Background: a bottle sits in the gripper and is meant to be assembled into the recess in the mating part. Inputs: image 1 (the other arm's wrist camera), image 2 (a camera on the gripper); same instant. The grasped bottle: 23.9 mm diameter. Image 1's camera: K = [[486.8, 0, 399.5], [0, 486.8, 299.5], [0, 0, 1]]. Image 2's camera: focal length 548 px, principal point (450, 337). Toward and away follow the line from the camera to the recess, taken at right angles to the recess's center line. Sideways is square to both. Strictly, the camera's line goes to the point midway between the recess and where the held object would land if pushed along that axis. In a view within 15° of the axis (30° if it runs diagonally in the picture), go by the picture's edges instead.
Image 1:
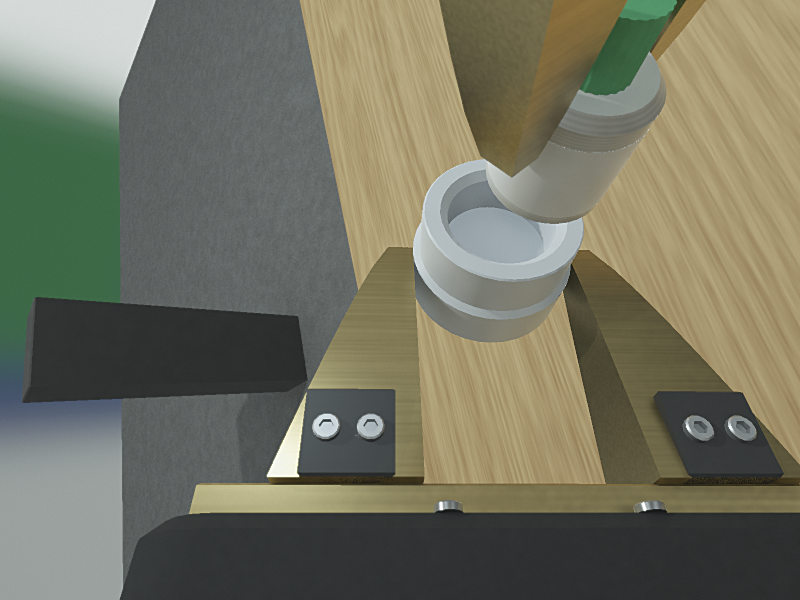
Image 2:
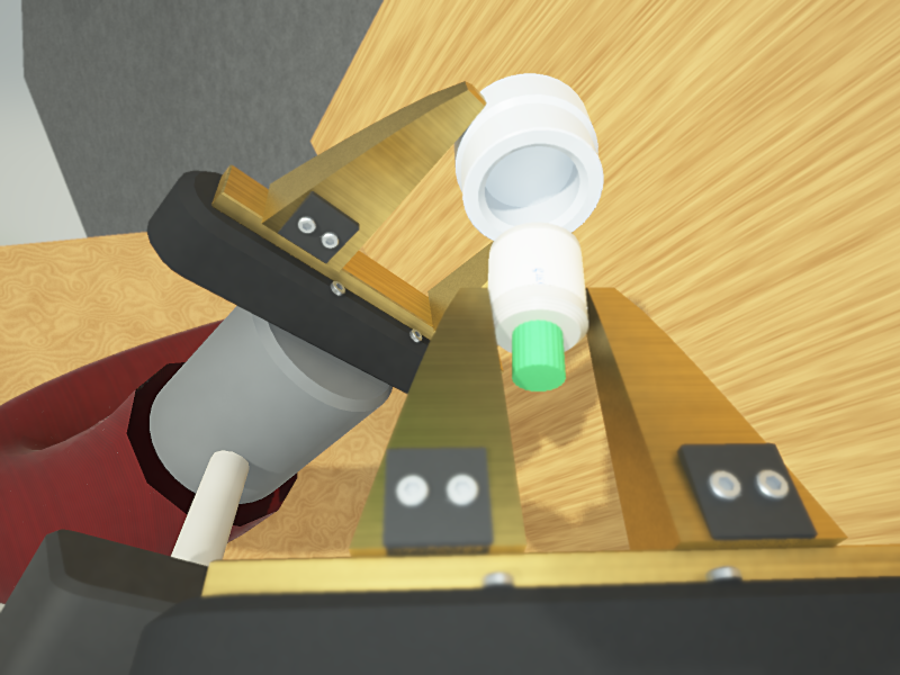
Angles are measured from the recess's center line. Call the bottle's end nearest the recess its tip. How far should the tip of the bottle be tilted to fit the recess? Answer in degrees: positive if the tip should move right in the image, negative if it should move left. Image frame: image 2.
-7°
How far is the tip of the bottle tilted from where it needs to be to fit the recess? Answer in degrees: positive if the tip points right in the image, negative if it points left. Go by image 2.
+7°
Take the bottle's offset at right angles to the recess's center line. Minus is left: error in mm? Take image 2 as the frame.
-3 mm
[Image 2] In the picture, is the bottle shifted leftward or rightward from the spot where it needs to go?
It's shifted leftward.
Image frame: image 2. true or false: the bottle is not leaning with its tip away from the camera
true
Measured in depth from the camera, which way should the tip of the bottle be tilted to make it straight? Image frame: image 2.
Away from the camera
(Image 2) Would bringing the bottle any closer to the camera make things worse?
No
